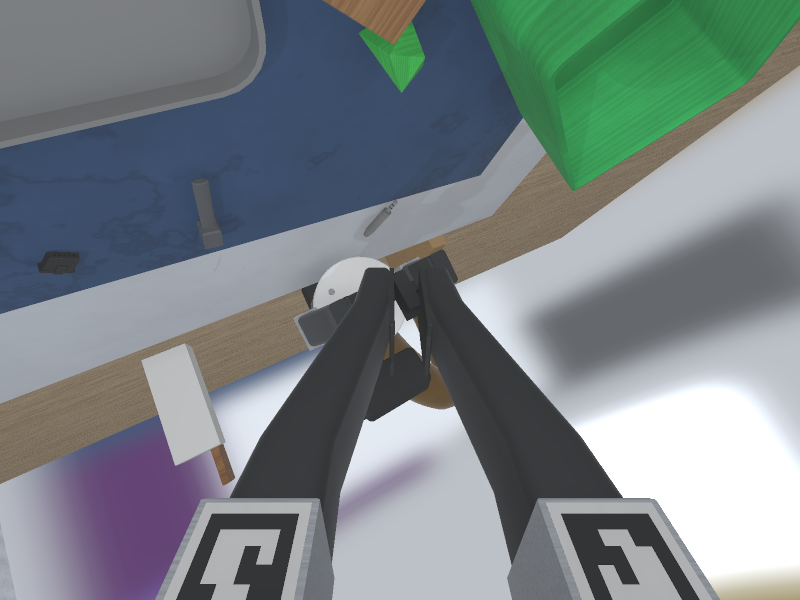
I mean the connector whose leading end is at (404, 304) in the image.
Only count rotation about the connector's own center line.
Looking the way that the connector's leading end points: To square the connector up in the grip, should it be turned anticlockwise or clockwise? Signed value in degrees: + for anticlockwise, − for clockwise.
-26
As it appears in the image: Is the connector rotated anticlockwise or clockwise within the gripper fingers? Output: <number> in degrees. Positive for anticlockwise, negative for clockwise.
26
